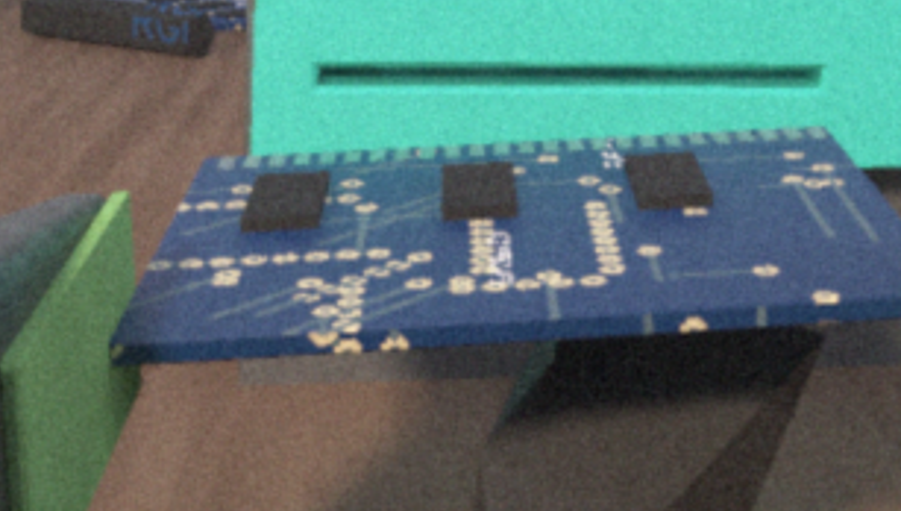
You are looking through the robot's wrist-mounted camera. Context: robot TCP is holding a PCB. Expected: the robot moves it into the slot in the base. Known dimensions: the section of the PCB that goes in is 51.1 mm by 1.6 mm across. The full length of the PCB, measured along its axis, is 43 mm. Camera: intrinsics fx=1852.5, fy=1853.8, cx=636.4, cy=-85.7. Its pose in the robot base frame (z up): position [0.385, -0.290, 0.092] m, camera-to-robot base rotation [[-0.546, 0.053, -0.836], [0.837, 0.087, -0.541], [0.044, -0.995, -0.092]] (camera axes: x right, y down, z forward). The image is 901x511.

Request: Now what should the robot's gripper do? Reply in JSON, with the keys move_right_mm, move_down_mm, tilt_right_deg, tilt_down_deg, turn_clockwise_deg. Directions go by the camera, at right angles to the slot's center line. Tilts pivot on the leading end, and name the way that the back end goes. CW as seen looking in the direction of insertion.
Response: {"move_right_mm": 10.7, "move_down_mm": 0.2, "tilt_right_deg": 7, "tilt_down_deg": -1, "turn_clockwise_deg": 4}
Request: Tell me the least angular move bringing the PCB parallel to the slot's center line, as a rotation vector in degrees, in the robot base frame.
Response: [1, -1, 7]
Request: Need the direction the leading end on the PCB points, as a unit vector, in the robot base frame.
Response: [-0.78, -0.63, 0.03]
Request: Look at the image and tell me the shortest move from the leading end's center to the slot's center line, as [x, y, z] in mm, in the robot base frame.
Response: [-7.6, 7.5, 0.3]
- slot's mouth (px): [578, 78]
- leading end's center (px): [519, 150]
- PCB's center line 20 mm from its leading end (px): [529, 220]
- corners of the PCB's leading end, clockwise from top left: [212, 157], [817, 125], [817, 144], [213, 176]
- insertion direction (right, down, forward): [-0.21, -0.10, 0.97]
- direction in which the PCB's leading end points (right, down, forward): [-0.10, -0.13, 0.99]
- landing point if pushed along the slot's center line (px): [472, 80]
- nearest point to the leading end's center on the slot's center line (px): [645, 146]
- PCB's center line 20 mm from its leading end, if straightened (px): [562, 212]
